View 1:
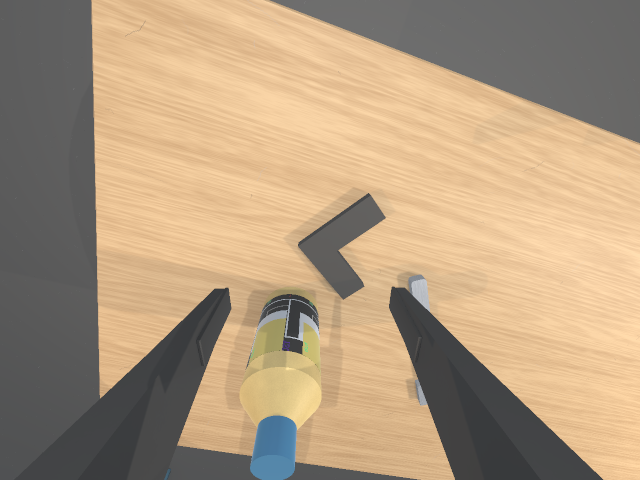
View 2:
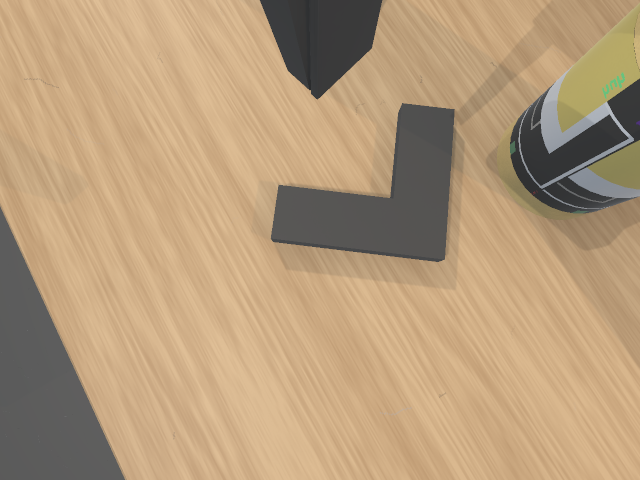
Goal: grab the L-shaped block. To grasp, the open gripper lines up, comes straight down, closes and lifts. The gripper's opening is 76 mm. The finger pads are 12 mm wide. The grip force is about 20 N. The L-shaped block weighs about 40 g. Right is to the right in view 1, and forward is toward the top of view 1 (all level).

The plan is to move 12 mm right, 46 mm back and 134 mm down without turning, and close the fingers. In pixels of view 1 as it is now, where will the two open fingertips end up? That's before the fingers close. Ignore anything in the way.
(286, 259) and (360, 259)

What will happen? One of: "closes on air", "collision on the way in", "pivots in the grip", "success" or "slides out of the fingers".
closes on air

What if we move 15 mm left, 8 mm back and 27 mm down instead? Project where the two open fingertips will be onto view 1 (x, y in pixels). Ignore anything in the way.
(219, 282) and (350, 282)

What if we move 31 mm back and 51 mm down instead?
(257, 293) and (365, 292)

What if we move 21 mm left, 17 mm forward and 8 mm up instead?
(167, 275) and (349, 274)

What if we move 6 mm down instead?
(233, 291) and (386, 290)

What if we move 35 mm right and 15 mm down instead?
(305, 280) and (446, 279)

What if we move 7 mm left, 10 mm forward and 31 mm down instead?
(231, 250) and (365, 250)

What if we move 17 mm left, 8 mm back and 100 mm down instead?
(246, 237) and (336, 237)

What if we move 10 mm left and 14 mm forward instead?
(202, 272) and (370, 272)
